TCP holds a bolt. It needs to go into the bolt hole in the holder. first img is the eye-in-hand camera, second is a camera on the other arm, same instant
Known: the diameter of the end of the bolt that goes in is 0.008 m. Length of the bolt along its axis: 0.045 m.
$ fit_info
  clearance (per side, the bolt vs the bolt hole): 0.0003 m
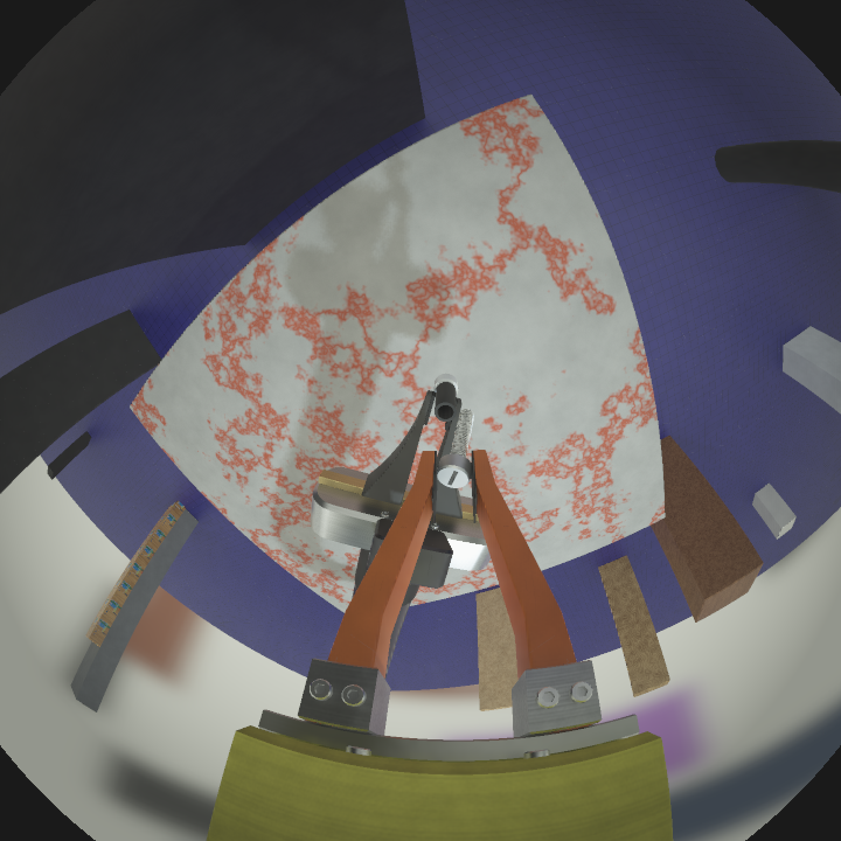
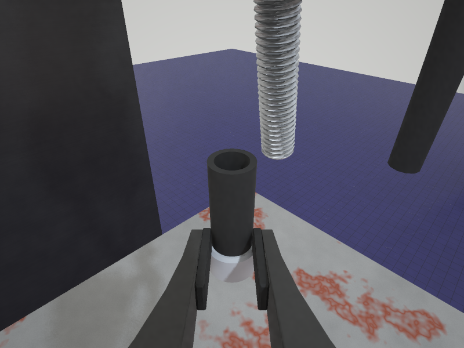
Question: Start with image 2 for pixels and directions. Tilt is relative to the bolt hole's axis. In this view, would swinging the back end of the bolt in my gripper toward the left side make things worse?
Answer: Yes
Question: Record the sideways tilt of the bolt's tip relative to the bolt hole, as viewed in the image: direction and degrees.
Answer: Right, 5.6°
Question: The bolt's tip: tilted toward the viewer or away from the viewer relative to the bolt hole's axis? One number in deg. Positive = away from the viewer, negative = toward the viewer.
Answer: +12.9
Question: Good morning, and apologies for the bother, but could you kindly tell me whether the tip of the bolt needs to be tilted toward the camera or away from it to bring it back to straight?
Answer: Toward
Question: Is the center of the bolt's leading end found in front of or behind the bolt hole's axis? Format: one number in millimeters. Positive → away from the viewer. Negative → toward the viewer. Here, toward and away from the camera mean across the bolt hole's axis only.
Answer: +4.0
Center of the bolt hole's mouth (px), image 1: (445, 412)
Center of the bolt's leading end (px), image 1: (467, 414)
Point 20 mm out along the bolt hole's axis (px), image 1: (445, 432)
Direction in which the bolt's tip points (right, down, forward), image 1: [0.24, -0.64, 0.73]
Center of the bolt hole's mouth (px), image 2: (231, 160)
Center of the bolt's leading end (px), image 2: (277, 149)
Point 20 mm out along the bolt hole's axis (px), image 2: (231, 73)
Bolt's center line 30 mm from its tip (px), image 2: (277, 13)
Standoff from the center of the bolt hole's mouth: 1.4 mm
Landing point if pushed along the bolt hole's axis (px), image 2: (277, 154)
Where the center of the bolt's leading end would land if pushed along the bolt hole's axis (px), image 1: (466, 412)
